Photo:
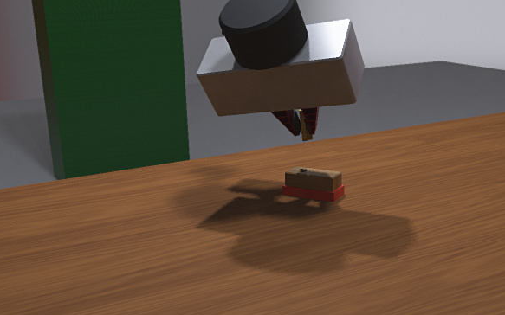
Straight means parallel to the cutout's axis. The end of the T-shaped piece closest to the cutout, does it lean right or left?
It leans right.
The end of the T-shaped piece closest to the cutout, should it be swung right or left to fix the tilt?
It should be swung left.
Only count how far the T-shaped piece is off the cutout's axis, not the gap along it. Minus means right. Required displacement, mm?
3 mm
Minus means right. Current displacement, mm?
-3 mm
